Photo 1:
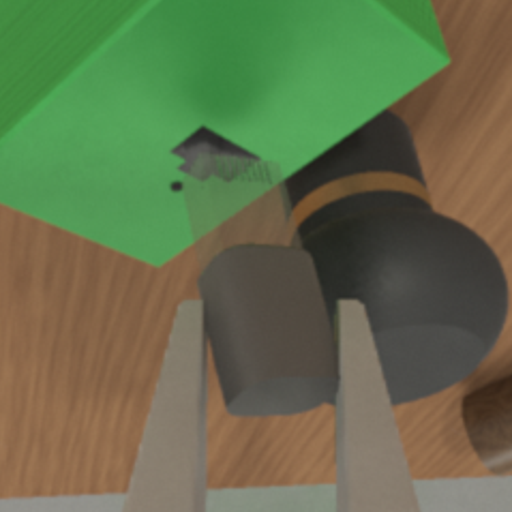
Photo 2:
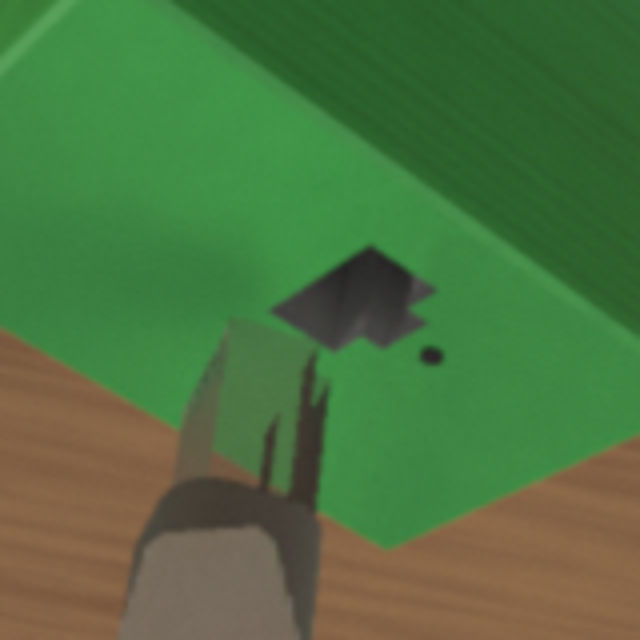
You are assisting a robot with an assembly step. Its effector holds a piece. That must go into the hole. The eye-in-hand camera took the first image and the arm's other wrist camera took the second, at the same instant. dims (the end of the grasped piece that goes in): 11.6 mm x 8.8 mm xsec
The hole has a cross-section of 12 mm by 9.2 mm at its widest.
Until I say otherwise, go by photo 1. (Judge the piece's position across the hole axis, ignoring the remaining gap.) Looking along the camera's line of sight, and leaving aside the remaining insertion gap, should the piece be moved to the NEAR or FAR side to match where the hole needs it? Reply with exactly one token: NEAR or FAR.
FAR

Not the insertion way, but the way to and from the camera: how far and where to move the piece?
6.3 mm farther from the camera

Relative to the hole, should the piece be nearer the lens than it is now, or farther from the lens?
Farther

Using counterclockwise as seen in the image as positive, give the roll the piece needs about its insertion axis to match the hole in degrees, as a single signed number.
-20

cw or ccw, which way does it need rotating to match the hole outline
cw

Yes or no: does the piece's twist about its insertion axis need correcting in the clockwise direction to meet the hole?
Yes

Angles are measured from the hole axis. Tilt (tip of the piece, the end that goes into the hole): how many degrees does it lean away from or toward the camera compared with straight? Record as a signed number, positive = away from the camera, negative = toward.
-4°

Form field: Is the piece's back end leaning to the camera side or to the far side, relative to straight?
The back end leans 4° to the far side.

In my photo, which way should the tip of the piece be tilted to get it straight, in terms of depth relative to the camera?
Away from the camera

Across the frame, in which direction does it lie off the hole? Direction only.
right

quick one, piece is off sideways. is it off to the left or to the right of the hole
to the right

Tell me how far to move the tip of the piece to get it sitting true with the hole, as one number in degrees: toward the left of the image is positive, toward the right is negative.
-4°
